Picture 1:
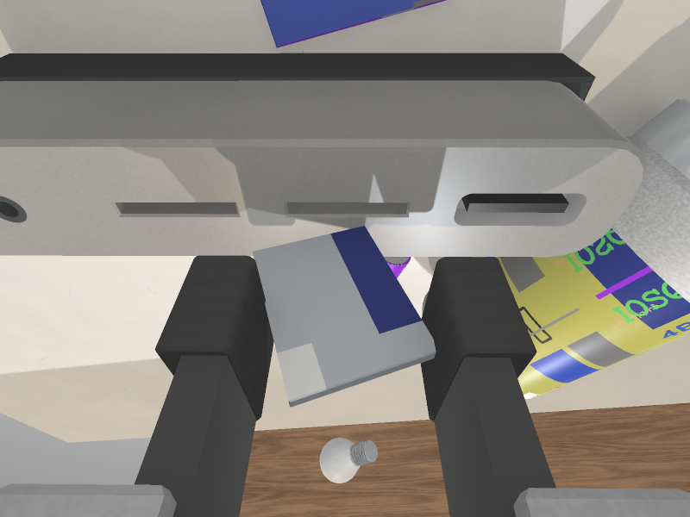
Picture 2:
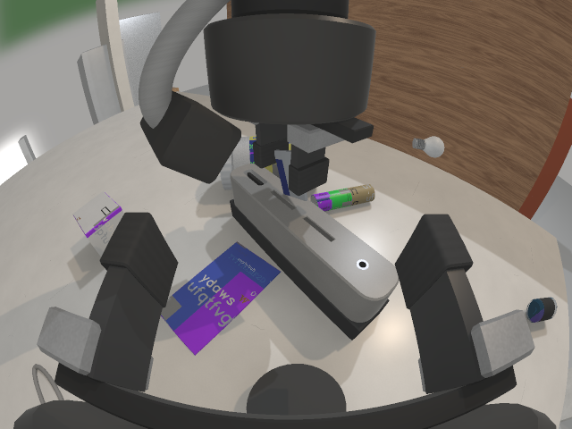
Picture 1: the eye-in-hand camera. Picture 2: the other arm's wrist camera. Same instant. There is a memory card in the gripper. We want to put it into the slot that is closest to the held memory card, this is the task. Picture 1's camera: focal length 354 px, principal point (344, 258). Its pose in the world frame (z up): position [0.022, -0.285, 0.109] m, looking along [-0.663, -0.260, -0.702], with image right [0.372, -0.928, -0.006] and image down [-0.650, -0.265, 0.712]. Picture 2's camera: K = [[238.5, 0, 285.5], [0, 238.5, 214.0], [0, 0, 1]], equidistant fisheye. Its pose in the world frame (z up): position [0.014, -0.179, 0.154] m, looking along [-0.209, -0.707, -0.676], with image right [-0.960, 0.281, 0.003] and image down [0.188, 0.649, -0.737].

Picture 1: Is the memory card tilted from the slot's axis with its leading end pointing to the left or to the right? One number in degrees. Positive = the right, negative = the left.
-20
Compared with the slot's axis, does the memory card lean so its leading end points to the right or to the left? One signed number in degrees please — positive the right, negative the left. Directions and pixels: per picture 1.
-20
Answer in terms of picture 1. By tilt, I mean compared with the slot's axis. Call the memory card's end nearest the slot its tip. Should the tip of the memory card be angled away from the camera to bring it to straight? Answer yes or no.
no
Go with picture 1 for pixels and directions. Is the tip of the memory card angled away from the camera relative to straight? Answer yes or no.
yes
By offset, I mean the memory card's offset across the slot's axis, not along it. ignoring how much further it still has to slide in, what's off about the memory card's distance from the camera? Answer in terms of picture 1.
it's too far
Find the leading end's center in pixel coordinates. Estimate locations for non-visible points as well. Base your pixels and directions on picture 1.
(310, 241)
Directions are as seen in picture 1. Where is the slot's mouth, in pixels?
(347, 210)
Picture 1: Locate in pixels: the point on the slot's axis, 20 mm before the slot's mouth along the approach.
(346, 283)
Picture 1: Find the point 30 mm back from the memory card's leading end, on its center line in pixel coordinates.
(363, 366)
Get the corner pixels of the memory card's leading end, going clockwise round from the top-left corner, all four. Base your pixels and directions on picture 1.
(252, 250), (364, 225), (363, 232), (253, 258)
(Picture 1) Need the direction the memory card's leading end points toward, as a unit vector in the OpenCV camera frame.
[-0.33, -0.67, 0.66]
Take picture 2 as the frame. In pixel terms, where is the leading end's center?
(295, 197)
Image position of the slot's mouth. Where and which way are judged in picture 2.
(282, 199)
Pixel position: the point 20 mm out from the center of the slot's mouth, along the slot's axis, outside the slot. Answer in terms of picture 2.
(282, 174)
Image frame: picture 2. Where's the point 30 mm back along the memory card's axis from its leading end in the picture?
(285, 153)
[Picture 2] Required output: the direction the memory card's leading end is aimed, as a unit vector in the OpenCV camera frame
[0.21, 0.87, 0.44]
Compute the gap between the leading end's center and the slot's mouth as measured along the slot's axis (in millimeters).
4.1 mm
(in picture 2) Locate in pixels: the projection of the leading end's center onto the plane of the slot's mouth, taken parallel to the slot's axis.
(295, 201)
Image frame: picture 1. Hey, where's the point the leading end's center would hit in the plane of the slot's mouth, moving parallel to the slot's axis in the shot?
(312, 228)
